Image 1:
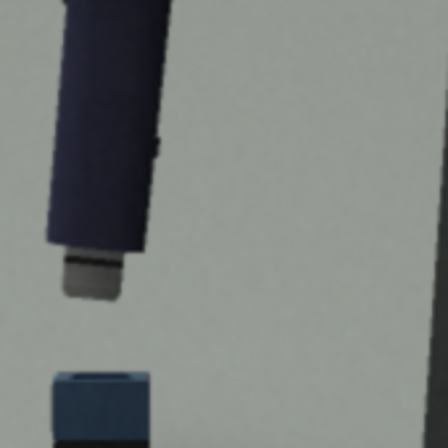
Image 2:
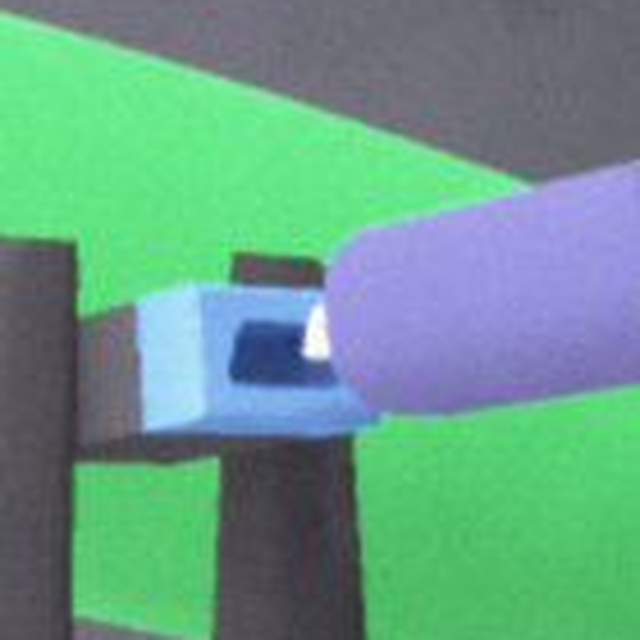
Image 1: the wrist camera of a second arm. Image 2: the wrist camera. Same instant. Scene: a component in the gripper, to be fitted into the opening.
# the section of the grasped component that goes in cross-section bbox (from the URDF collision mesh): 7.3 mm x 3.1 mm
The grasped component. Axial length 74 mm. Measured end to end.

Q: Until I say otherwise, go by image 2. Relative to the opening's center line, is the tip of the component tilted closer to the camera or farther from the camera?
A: Closer
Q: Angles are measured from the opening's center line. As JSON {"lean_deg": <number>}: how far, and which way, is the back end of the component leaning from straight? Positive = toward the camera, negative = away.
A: {"lean_deg": -6}
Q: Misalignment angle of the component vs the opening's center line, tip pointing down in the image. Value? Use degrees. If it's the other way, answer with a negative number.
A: -1
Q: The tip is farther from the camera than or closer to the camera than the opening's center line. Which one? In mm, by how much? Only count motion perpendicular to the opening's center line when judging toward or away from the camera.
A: 1.3 mm closer
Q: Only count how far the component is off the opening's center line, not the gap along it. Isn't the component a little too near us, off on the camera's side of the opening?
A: Yes
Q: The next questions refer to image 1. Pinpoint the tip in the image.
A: (90, 298)
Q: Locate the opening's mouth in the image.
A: (101, 376)
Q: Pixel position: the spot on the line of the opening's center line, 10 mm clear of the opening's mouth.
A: (101, 296)
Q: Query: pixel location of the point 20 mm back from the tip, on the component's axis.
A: (106, 131)
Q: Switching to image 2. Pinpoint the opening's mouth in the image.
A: (289, 355)
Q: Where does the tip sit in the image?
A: (349, 335)
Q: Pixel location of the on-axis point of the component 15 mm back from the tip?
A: (512, 302)
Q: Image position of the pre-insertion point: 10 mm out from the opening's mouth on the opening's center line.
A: (372, 335)
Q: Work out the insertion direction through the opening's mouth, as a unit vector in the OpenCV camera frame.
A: [-0.63, -0.01, 0.78]
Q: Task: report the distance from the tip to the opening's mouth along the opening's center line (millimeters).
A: 9.8
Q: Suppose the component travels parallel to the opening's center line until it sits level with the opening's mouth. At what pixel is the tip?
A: (269, 355)
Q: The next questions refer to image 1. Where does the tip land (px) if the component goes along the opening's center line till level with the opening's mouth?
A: (90, 376)
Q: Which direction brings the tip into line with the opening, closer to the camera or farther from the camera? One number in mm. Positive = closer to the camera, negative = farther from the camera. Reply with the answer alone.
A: 0.0
